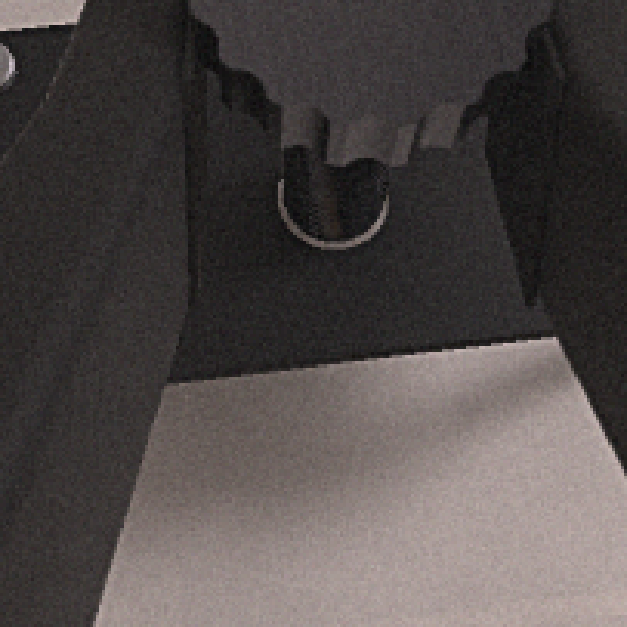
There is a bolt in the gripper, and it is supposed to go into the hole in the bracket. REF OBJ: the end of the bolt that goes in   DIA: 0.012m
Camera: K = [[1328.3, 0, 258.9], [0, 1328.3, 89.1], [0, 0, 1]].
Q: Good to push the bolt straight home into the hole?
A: Yes. It's lined up and straight, so slide it straight in.

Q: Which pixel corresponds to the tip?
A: x=333, y=195

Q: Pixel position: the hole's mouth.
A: x=333, y=195

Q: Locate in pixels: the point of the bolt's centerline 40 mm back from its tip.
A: x=356, y=37

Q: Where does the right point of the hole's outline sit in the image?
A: x=389, y=203

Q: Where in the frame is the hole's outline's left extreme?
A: x=277, y=186

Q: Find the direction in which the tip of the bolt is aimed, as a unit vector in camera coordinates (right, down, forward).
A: [0.00, 0.41, 0.91]

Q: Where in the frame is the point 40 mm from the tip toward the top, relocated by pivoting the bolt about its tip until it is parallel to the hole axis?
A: x=356, y=37

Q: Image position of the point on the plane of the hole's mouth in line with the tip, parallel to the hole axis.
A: x=333, y=195
